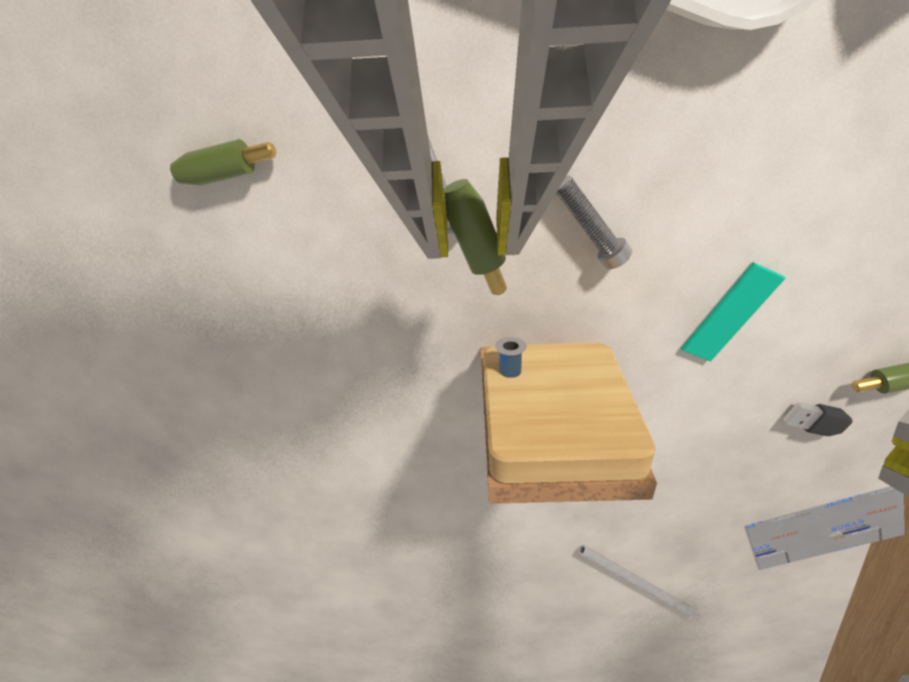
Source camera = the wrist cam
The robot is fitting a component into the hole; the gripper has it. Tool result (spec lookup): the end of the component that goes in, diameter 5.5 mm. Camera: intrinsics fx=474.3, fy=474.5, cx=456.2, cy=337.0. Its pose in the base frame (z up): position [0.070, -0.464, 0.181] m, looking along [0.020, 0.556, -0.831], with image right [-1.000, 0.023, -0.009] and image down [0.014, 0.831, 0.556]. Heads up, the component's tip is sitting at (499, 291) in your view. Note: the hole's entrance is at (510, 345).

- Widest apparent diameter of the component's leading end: 12 px
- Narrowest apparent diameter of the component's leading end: 6 px
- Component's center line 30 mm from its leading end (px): (465, 209)
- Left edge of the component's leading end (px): (494, 293)
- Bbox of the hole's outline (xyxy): [502, 341, 519, 350]
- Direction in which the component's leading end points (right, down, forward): [0.38, 0.74, 0.55]
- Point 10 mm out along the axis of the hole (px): (511, 323)
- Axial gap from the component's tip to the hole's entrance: 0.029 m

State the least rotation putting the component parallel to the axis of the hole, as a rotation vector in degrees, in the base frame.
[3, 0, -20]

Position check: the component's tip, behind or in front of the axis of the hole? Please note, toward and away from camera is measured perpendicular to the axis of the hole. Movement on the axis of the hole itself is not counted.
In front

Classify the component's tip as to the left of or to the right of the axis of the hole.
Left

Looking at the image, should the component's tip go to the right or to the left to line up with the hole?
Right

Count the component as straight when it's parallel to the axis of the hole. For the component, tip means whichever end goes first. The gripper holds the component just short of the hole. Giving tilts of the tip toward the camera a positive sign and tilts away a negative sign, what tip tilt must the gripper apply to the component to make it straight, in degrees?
+4°

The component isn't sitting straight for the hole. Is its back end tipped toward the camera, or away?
Toward

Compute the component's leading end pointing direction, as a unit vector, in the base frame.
[-0.36, 0.93, -0.04]

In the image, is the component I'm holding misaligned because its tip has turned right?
Yes

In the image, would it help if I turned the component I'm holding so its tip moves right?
No

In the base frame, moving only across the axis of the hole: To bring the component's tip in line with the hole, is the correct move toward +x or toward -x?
-x
